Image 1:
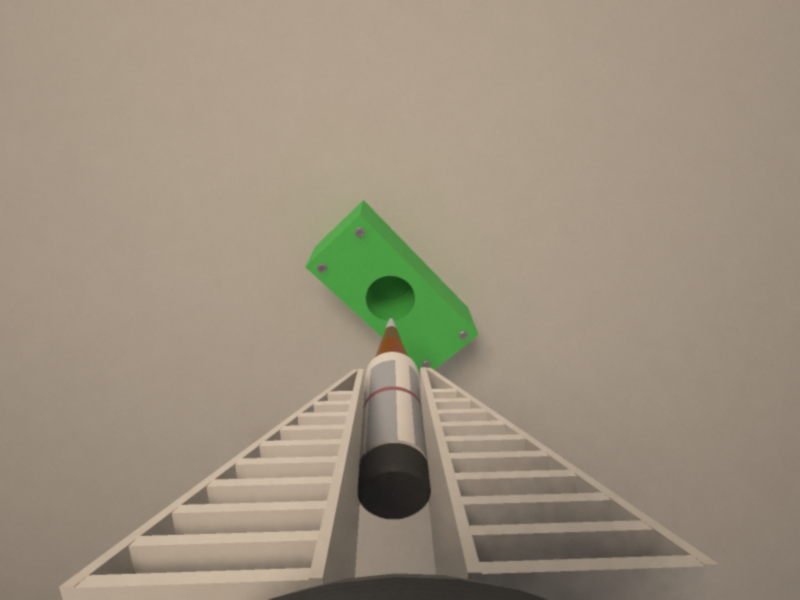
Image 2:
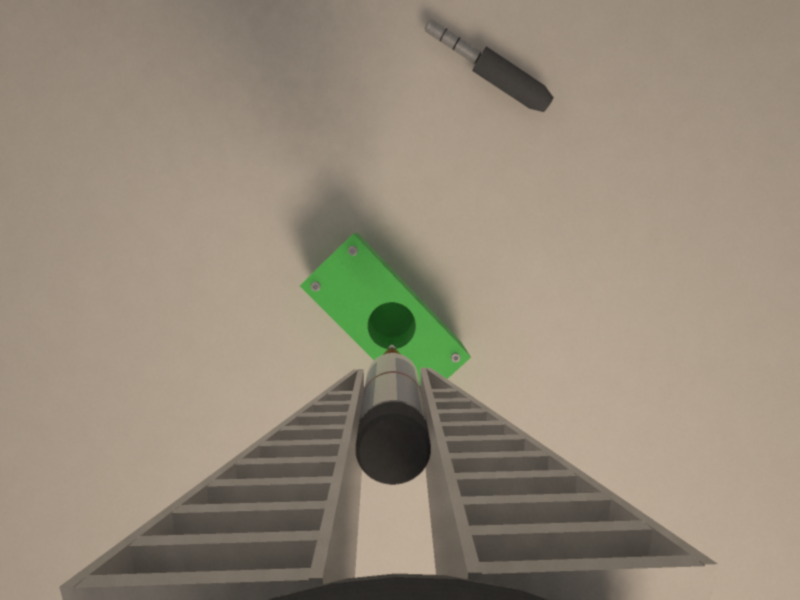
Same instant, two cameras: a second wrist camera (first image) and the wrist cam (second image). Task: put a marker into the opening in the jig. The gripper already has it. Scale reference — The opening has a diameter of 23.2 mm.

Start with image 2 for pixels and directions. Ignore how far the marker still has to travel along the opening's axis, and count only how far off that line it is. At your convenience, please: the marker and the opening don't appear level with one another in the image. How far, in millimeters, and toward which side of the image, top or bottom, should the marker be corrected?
Toward the top, 2.8 mm
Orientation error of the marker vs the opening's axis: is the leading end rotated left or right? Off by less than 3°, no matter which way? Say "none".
none
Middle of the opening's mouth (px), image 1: (390, 298)
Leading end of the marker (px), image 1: (391, 320)
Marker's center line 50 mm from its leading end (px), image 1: (392, 393)
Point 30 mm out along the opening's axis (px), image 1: (390, 328)
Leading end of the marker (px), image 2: (391, 346)
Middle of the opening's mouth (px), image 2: (391, 326)
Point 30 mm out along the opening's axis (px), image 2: (392, 341)
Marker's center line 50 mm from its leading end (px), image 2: (392, 389)
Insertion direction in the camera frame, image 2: [-0.03, -0.15, 0.99]
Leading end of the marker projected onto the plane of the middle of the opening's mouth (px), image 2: (391, 331)
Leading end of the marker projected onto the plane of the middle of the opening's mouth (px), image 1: (390, 293)
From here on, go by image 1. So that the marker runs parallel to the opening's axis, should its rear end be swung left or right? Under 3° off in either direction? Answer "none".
none
